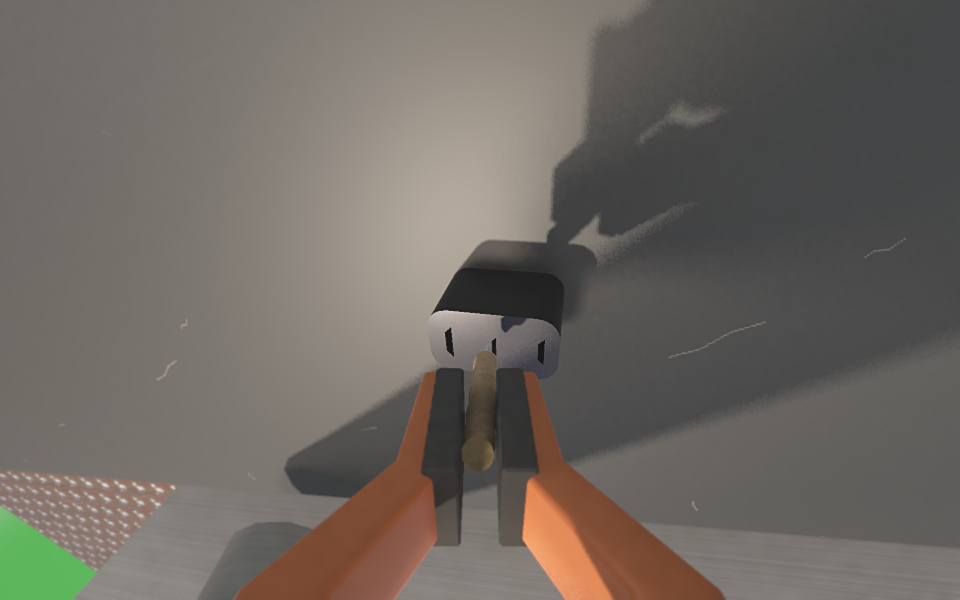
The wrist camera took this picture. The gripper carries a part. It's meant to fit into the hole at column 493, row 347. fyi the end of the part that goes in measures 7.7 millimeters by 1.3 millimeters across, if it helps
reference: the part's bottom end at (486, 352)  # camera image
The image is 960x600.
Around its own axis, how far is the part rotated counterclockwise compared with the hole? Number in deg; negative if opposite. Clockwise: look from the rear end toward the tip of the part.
-1
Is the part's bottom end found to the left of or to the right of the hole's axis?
left
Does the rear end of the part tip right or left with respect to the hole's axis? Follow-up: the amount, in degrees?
6 deg right
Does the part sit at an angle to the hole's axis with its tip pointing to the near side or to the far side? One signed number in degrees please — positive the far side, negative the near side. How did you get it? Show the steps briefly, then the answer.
If it were straight, the part would be seen about 42° from end-on
It's seen about 29° from end-on
Its rear end leans 42 - 29 = 13° to the near side, so its tip points to the far side
Final answer: 13
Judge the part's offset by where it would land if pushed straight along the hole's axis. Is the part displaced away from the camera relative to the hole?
No
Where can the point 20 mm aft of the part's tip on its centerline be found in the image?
(483, 387)
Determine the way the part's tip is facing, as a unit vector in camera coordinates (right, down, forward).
[0.06, -0.36, 0.93]
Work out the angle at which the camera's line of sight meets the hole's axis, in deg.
41
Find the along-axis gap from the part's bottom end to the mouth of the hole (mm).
10.5
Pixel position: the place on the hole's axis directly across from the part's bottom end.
(487, 366)
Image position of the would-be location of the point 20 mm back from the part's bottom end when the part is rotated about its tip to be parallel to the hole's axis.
(472, 397)
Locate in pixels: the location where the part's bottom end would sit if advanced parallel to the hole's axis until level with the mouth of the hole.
(493, 333)
